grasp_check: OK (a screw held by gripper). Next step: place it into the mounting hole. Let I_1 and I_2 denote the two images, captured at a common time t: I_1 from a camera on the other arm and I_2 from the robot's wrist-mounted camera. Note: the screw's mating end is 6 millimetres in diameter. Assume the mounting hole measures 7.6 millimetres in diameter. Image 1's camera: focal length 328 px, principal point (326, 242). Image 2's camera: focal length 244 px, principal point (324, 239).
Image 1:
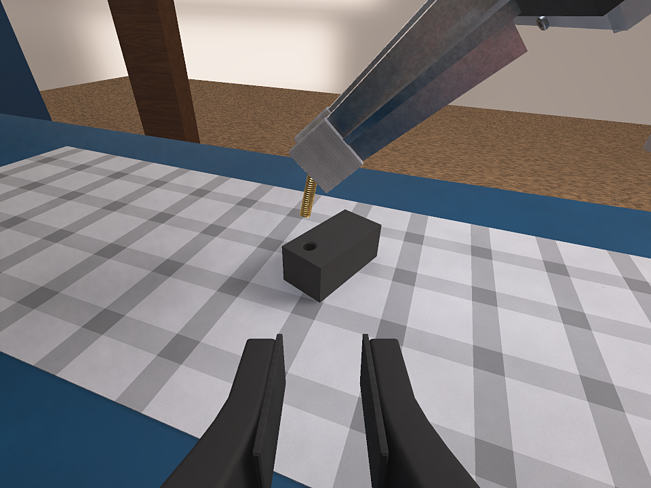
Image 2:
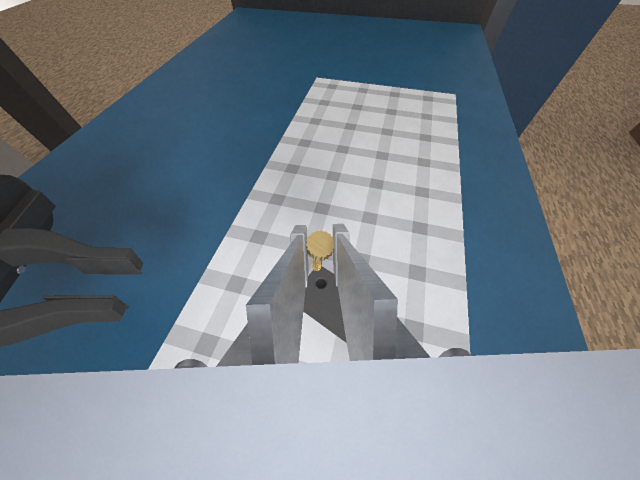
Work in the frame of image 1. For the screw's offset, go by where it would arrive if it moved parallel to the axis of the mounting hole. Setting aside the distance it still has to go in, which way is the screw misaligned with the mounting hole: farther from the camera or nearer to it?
Nearer
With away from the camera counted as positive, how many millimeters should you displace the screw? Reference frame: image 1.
2.4 mm
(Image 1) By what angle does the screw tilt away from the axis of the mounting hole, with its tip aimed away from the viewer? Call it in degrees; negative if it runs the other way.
-4
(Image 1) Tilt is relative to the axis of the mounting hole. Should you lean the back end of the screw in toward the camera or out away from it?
toward
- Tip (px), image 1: (304, 215)
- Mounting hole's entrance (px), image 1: (309, 245)
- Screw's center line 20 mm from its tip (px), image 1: (311, 180)
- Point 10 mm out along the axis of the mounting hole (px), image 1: (309, 231)
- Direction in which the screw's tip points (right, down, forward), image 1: [-0.21, 0.84, 0.50]
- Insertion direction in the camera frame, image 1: [-0.04, 0.82, 0.57]
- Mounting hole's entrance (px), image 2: (321, 283)
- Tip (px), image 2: (316, 266)
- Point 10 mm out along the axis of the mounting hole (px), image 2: (320, 277)
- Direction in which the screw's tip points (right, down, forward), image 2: [-0.08, 0.39, 0.92]
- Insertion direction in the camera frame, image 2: [0.00, 0.54, 0.84]
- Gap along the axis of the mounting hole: 21.9 mm
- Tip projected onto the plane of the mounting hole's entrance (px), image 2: (317, 280)
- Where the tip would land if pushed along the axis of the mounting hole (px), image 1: (305, 248)
